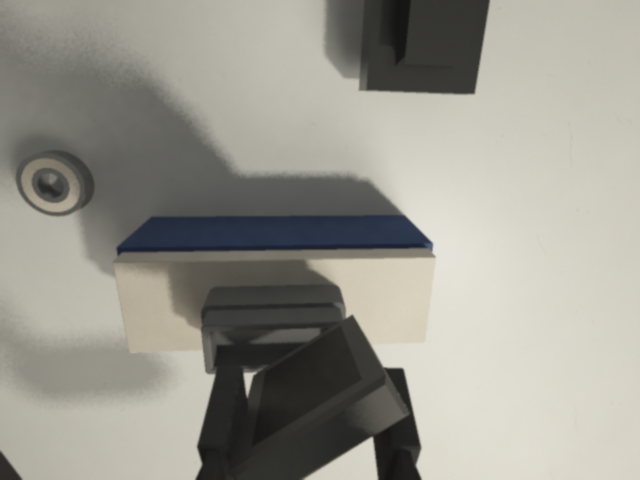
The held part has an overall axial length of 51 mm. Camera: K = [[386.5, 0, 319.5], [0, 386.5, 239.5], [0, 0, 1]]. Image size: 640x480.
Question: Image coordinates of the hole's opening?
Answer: (274, 348)

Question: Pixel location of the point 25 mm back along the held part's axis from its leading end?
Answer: (314, 389)

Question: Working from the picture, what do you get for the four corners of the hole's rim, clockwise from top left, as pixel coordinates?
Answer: (209, 333), (336, 329), (335, 363), (212, 368)

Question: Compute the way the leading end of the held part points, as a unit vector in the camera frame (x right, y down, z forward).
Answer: [-0.06, -0.08, 1.00]

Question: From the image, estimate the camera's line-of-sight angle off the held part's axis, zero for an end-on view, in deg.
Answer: 21

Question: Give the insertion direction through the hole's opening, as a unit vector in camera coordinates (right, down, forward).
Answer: [-0.08, -0.35, 0.94]

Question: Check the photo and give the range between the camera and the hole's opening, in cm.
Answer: 14.2 cm

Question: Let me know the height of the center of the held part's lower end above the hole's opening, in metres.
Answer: 0.0049

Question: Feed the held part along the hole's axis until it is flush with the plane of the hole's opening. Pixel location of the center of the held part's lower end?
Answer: (310, 347)

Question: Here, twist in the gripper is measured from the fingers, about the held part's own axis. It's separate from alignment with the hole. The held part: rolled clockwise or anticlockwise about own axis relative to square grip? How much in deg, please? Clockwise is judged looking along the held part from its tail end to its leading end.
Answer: 32° anticlockwise

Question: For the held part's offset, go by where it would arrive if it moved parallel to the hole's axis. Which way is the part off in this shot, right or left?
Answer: It's off to the right.

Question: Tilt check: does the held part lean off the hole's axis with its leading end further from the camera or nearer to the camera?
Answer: Further

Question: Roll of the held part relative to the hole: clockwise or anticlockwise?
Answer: Anticlockwise

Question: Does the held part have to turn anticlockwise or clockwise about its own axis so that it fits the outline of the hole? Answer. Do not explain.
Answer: Clockwise
